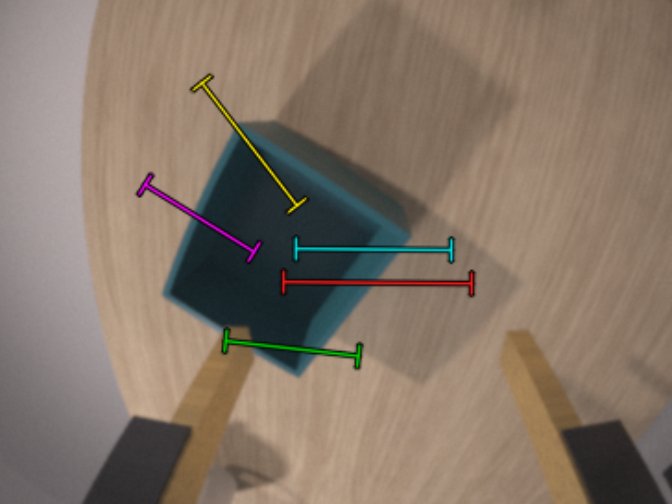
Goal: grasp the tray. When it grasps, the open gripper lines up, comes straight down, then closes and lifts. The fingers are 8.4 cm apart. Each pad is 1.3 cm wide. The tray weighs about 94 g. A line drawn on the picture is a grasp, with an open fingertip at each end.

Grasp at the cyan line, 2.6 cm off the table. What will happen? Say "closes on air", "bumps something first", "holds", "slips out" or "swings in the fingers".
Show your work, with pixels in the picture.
Open fingertips: (296, 248) and (451, 250)
Way in: clear.
The fingers overlap it by 2.9 cm from their tips.
Width at the pads: 1.3 cm
Once gripped, the pads press on it head-on.
Weight: about 94 g
Center of mass: (284, 243), 5.2 cm horizontally from the middle of where it's gripped
The pads can hold that.
Answer: holds
